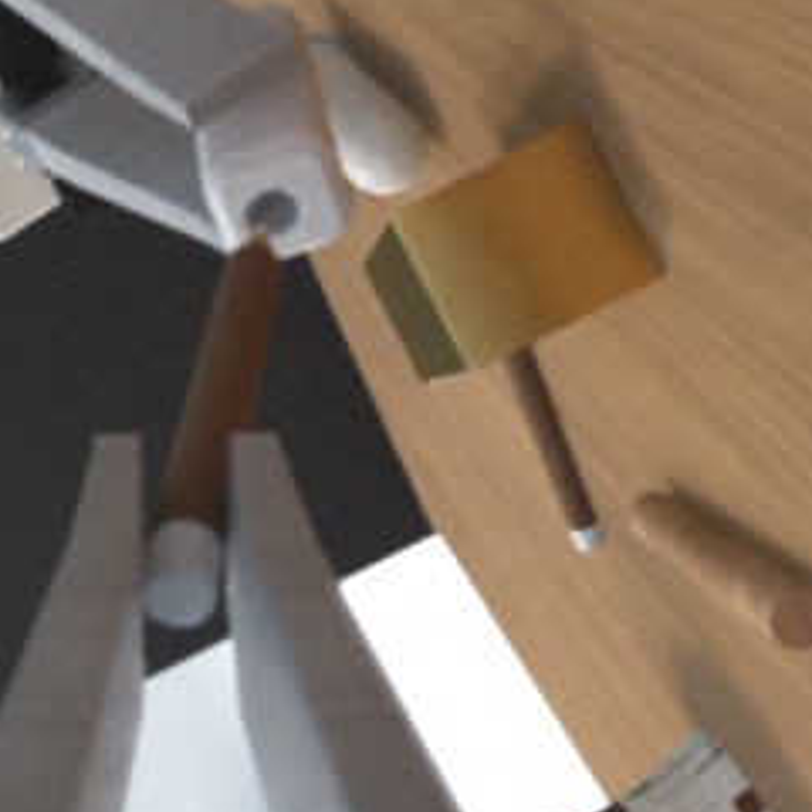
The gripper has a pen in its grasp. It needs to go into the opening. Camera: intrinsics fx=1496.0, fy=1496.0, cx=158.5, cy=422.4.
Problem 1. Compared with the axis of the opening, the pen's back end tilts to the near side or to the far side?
near side
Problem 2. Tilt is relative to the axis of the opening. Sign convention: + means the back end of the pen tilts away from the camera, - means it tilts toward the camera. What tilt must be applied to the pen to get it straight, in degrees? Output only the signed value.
+14
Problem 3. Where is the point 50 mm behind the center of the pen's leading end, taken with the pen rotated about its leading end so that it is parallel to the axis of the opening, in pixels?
(306, 467)
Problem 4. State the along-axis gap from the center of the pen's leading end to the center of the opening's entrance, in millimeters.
8.1 mm
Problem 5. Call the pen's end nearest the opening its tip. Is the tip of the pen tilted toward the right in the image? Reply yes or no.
yes
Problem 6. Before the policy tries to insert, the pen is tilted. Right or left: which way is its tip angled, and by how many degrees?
Right, 10 degrees
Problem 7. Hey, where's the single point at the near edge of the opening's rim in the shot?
(269, 192)
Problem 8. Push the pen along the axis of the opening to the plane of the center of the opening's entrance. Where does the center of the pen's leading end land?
(257, 195)
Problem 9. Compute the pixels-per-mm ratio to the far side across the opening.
5.3
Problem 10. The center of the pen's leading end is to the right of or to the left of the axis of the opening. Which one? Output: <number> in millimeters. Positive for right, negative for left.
-1.8
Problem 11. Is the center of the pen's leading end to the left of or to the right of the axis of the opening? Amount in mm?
left, 1.8 mm
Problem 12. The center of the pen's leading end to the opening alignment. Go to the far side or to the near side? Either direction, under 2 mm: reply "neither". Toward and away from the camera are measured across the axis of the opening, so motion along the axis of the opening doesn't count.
far side
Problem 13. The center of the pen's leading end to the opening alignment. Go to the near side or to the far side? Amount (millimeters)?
far side, 4.2 mm
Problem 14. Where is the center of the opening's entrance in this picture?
(273, 215)
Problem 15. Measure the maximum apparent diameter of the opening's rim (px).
55 px
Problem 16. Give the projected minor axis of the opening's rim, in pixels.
45 px
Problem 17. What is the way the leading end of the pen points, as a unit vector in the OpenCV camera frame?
[0.16, -0.52, 0.84]
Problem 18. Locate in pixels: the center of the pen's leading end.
(263, 227)
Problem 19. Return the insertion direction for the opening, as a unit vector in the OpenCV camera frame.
[-0.06, -0.68, 0.73]
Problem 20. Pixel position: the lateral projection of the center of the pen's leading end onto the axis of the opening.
(279, 246)
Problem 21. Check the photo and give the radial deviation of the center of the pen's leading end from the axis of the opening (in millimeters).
4.5 mm
